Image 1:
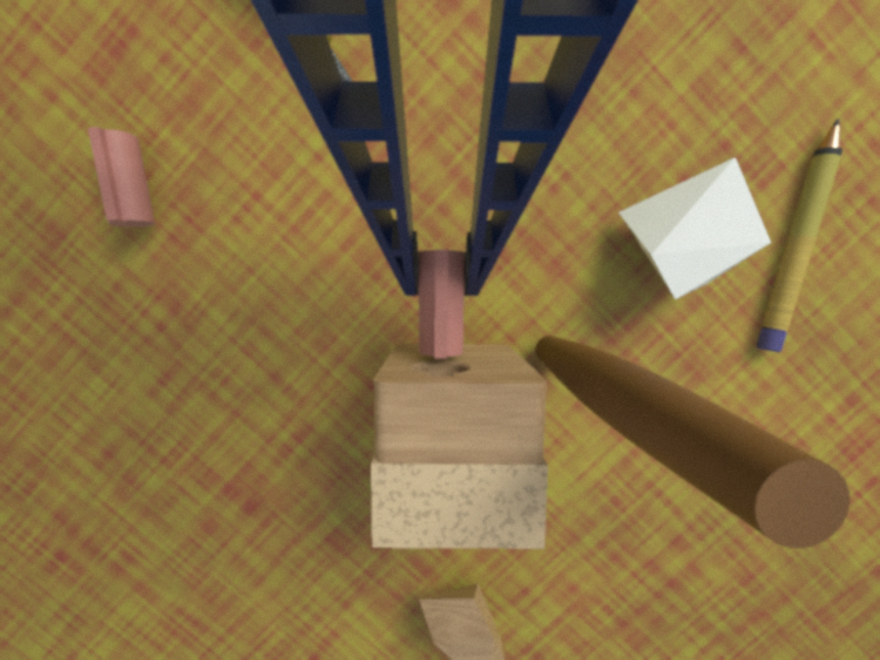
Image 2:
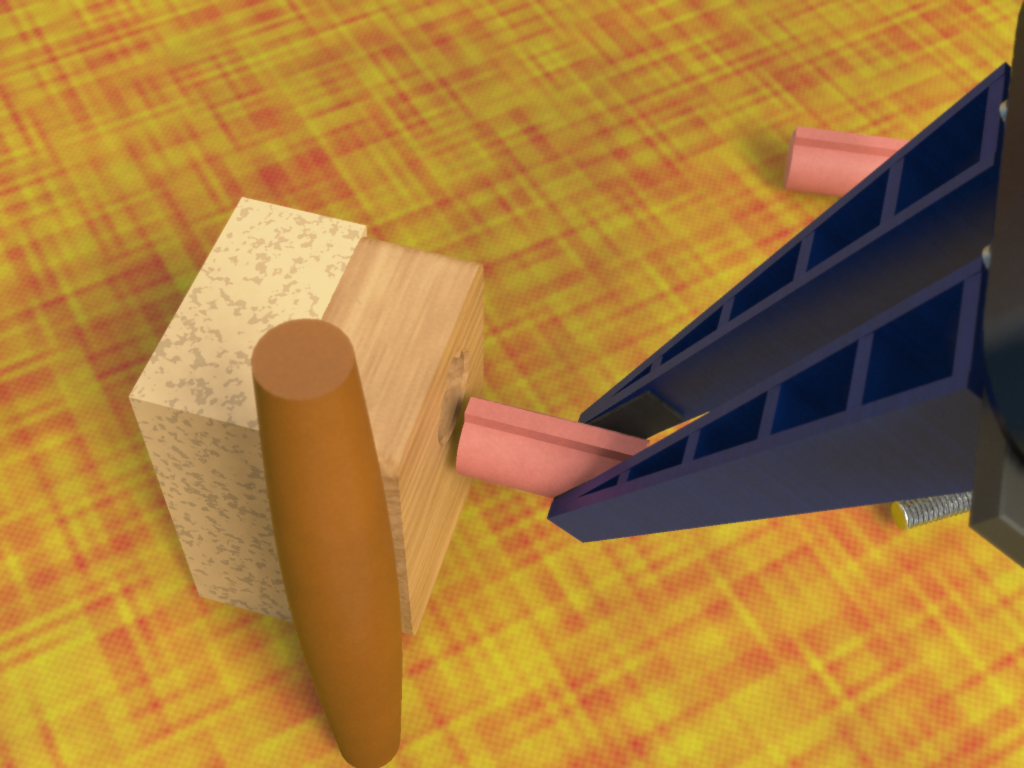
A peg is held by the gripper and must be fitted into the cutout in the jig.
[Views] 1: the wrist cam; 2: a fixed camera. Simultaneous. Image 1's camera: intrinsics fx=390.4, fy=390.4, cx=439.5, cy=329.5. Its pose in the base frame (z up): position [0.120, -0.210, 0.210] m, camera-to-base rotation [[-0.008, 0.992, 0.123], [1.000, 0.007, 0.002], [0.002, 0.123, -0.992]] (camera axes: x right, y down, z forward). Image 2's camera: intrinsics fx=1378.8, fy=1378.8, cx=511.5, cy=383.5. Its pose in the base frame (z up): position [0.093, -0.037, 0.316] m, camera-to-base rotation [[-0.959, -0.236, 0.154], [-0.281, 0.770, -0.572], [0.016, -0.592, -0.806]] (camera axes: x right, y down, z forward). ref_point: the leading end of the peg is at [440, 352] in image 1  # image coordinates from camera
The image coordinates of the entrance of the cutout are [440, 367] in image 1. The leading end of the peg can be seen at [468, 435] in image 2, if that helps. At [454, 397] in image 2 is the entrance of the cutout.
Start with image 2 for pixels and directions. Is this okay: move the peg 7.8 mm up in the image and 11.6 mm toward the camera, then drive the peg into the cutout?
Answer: Yes. It's already straight, so go ahead.
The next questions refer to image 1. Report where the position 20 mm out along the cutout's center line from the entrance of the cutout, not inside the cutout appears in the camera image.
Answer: [441, 315]
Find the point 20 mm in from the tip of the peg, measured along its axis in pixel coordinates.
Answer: [441, 304]
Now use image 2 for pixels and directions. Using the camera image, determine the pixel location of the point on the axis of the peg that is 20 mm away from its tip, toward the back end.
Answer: [550, 456]
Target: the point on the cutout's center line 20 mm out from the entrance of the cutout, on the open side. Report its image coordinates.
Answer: [539, 418]
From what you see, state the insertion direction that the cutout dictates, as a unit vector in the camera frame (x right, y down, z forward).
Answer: [-0.96, -0.24, 0.15]
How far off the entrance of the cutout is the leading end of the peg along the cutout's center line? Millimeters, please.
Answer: 3.2 mm
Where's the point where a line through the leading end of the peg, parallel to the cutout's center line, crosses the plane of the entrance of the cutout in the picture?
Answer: [454, 432]
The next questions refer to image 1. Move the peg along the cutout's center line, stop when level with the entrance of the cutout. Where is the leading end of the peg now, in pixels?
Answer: [440, 359]
